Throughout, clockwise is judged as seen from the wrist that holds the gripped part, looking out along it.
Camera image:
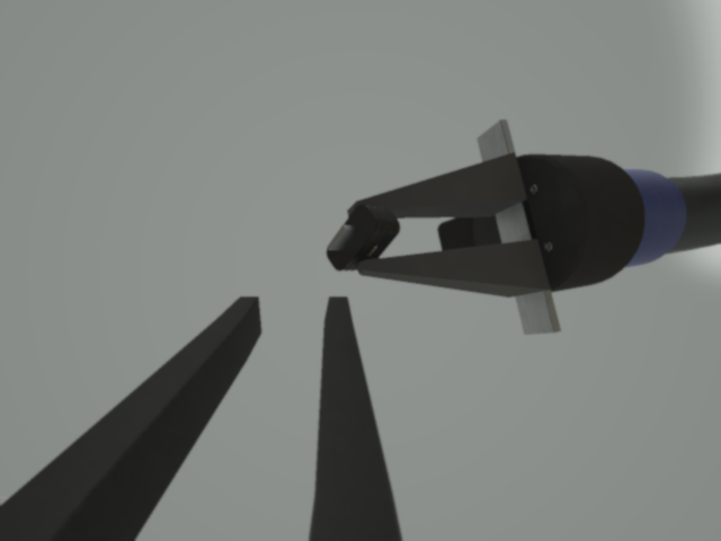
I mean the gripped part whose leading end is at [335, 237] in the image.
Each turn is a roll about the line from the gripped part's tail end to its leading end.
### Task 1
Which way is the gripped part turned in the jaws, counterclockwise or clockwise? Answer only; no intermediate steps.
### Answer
Clockwise
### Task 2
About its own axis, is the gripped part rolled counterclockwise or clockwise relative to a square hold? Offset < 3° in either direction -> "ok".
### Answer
Clockwise
